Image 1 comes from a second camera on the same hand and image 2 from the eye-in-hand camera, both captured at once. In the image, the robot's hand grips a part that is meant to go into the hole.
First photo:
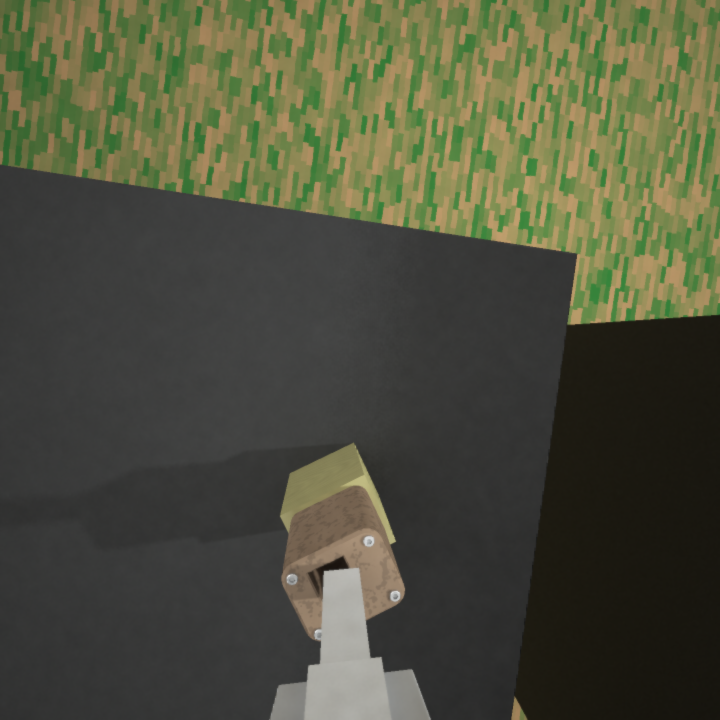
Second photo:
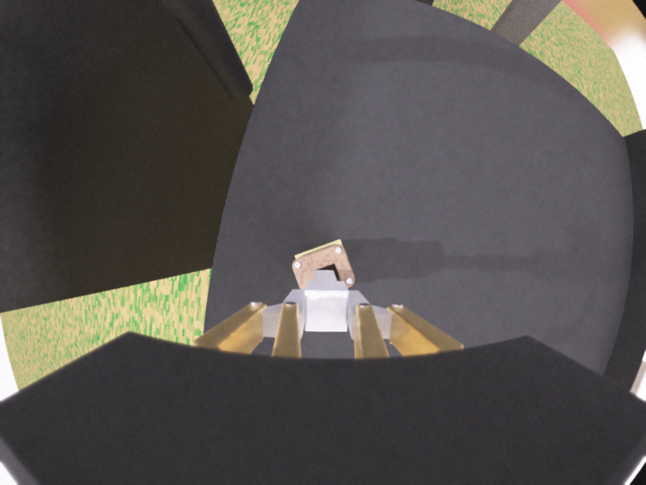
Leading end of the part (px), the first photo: [342, 586]
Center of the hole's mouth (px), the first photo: [333, 582]
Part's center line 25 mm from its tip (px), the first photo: [344, 622]
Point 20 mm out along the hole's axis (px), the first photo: [335, 609]
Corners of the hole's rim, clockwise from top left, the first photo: [307, 574], [343, 556], [359, 590], [324, 607]
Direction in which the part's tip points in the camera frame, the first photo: [-0.06, 0.00, 1.00]
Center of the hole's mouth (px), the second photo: [328, 276]
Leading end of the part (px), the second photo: [324, 279]
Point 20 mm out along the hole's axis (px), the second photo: [328, 279]
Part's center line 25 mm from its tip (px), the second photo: [324, 285]
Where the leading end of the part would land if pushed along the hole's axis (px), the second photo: [324, 277]
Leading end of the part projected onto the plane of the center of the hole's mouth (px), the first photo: [341, 577]

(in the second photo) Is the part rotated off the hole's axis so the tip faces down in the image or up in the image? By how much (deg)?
2 degrees up

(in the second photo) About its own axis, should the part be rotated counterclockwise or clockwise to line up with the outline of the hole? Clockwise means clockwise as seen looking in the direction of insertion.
Counterclockwise

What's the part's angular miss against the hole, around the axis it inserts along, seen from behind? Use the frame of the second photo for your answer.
21 degrees clockwise

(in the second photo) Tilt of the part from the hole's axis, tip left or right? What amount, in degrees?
1 degree left

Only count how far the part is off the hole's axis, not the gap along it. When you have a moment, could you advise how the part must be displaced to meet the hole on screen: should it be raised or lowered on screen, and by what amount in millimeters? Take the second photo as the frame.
Raised, 1.5 mm

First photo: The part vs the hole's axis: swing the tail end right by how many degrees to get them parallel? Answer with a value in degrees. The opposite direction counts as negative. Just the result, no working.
1
